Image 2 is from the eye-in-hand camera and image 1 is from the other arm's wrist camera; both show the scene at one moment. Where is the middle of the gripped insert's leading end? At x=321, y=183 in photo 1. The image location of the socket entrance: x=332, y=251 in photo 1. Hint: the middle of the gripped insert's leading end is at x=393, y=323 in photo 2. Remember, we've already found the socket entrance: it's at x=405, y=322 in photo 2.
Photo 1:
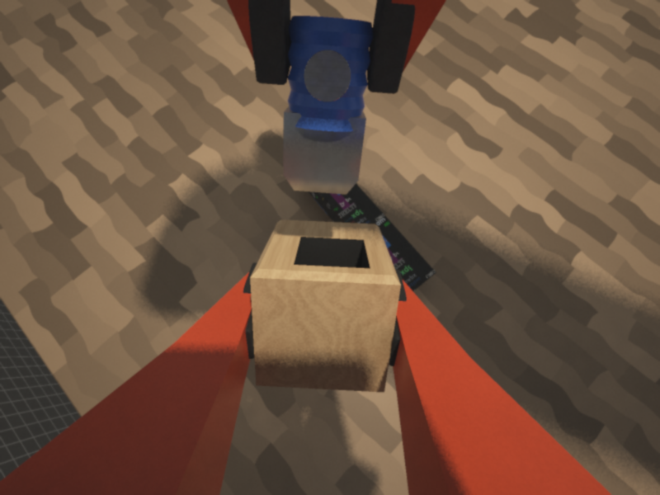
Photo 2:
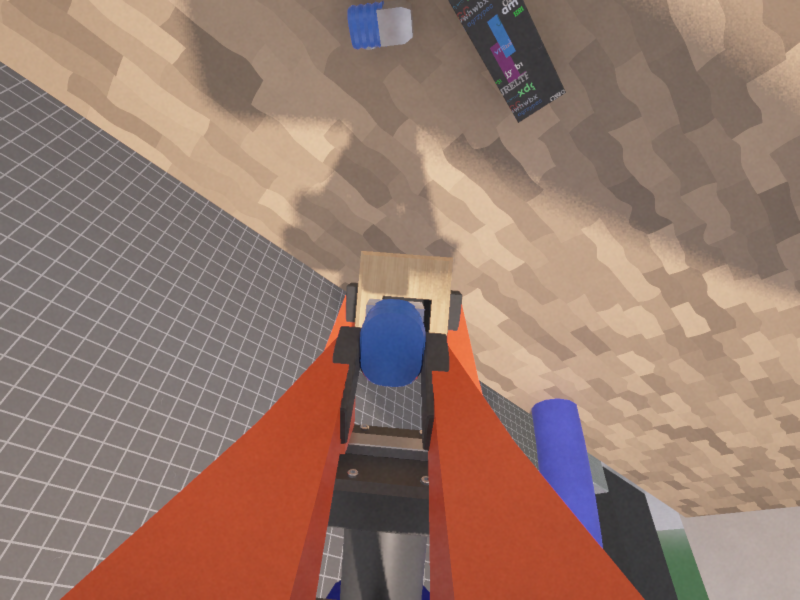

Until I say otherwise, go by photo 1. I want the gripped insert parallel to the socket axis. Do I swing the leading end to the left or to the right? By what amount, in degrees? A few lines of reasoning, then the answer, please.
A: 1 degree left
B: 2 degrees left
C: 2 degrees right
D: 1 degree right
Leading end at x=321, y=183
30 mm back along its center line: x=329, y=65
If it were straight, that would be at x=325, y=65
The difference has a component of 3.7 px to the right
At about 4.03 px/mm, that's 3.7 / 4.03 = 0.9 mm
Its rear end leans asin(0.9 / 30) = 2° that way, so its leading end points to the left
Answer: C
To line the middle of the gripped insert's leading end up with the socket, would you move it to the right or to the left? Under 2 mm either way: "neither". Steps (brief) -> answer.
Leading end at x=321, y=183, socket at x=332, y=251
Gap along the axis ≈ 21.2 mm
Pushed straight in, it lands at x=318, y=250
Its miss has a component of 13.5 px to the left
Scale that way ≈ 3.18 px/mm
Offset = 13.5 / 3.18 = 4.2 mm
Answer: Right
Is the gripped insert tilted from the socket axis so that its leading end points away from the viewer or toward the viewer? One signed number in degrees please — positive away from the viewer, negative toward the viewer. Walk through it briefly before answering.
If it were straight, the gripped insert would be seen about 78° from end-on
It's seen about 69° from end-on
Its rear end leans 78 - 69 = 9° toward the viewer, so its leading end points away from the viewer
Answer: +9
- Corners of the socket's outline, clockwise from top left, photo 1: x=300, y=236, x=363, y=239, x=370, y=268, x=293, y=264
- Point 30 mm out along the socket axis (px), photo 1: x=337, y=152
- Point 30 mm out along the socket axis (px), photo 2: x=404, y=326
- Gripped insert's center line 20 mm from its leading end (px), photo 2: x=393, y=335
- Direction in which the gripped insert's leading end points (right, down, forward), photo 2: [0.02, -0.13, 0.99]
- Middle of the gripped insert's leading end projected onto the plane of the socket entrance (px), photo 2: x=395, y=320
